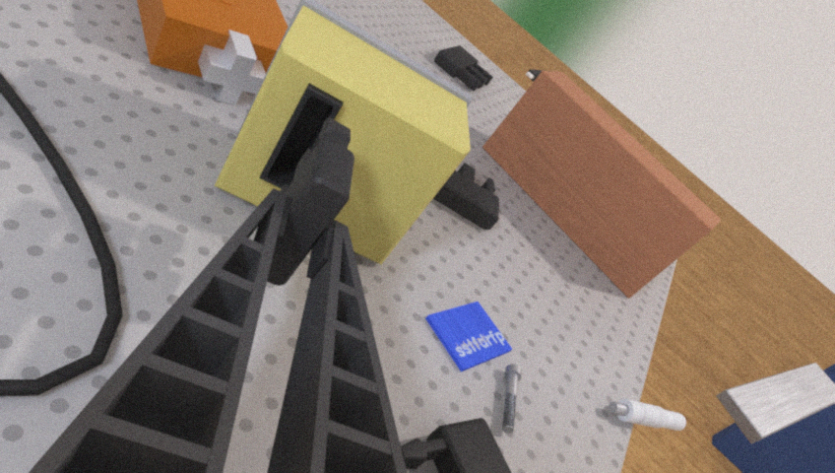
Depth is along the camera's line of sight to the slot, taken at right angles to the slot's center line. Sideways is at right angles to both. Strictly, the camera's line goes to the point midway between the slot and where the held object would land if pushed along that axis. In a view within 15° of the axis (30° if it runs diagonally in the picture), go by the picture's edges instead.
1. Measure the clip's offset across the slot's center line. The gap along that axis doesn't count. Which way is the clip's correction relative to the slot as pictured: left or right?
Left
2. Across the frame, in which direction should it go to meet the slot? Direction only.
left
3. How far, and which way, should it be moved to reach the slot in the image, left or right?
6.1 mm left
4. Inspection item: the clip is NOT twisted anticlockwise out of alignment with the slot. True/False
True
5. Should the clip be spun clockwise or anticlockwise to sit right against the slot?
anticlockwise
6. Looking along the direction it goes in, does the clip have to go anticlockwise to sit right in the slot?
Yes
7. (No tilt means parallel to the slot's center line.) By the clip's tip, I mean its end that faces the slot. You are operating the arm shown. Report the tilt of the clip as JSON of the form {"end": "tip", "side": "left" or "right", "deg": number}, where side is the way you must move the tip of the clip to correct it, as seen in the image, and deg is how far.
{"end": "tip", "side": "right", "deg": 2}
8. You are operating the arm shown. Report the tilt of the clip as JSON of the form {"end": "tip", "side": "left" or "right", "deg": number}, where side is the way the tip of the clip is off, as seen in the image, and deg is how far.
{"end": "tip", "side": "left", "deg": 2}
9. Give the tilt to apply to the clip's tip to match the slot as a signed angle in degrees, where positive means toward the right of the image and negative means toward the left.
+2°
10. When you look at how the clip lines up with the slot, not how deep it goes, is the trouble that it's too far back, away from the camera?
No
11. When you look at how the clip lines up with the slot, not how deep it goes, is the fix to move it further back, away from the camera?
Yes
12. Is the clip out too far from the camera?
No
